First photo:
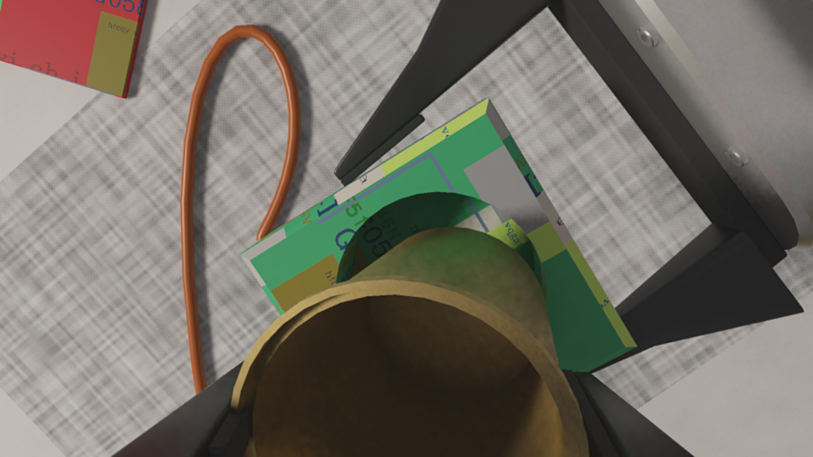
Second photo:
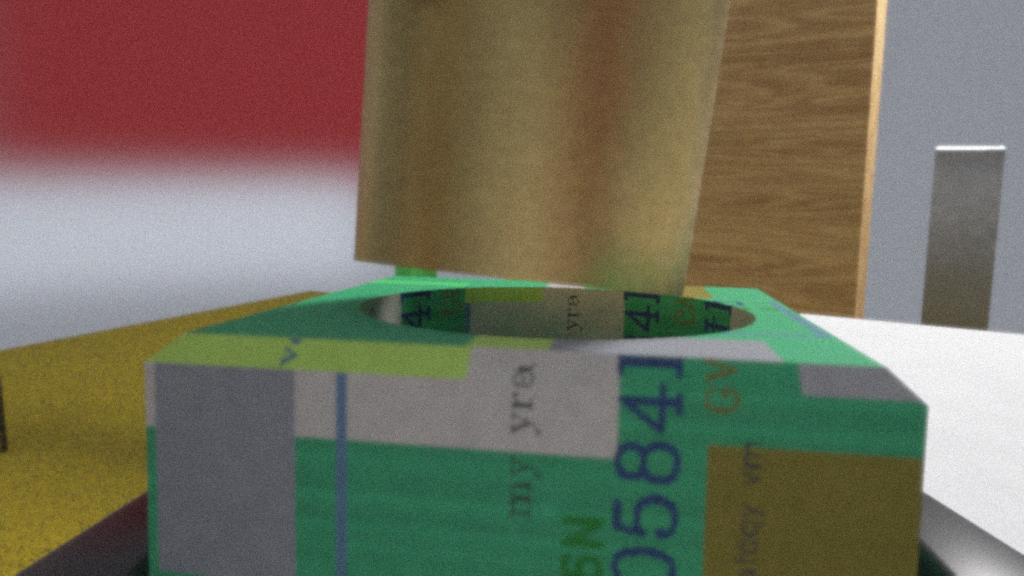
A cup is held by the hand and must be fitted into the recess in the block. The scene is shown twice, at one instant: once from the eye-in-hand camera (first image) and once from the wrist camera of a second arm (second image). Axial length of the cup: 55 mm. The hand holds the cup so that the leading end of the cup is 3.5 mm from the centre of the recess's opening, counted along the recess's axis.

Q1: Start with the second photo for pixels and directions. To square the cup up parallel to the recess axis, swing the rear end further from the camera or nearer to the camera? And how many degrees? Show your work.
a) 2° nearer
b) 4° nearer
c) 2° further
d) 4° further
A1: If it were straight, the cup would be seen about 85° from end-on
It's seen about 89° from end-on
Its rear end leans 89 - 85 = 4° further from the camera, so its leading end points nearer to the camera
=> b

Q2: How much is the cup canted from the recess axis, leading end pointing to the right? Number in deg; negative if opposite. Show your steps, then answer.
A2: Leading end at (518, 277)
30 mm back along its center line: (545, 29)
If it were straight, that would be at (523, 22)
The difference has a component of 21.4 px to the right
At about 8.44 px/mm, that's 21.4 / 8.44 = 2.5 mm
Its rear end leans asin(2.5 / 30) = 5° that way, so its leading end points to the left
=> -5

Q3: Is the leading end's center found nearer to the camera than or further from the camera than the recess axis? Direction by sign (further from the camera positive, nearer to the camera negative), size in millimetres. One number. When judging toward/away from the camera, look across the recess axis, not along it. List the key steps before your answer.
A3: The second photo: leading end at (518, 277), recess at (554, 306)
The first photo: leading end at (454, 315), recess at (439, 296)
Let g be the gap along the axis, d the offset away from the second photo's camera, and s the offset to the right in the second photo
s ≈ -4.4 mm
In the second photo it looks 3.4 mm out along the axis: 0.99 g + 0.13 d = 3.4
In the first photo it looks 3.6 mm across the axis (right is positive): -0.71 d - 0.71 s = 3.6
Solving: g = 3.5 mm, d = -0.7 mm
=> -0.7

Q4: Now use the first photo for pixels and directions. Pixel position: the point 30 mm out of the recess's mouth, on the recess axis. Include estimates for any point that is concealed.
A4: (432, 351)

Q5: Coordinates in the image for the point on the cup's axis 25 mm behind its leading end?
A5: (435, 362)

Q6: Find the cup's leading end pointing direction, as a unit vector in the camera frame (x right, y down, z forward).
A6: [0.21, -0.18, 0.96]

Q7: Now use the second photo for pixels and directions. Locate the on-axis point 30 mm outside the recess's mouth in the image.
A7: (560, 54)

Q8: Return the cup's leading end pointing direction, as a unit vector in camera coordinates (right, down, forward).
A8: [-0.11, 0.99, 0.01]

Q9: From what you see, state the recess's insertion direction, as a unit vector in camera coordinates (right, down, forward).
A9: [-0.02, 1.00, 0.09]

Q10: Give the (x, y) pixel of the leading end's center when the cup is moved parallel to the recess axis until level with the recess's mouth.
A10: (517, 306)

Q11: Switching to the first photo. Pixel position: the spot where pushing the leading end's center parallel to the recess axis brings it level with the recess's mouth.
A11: (454, 309)
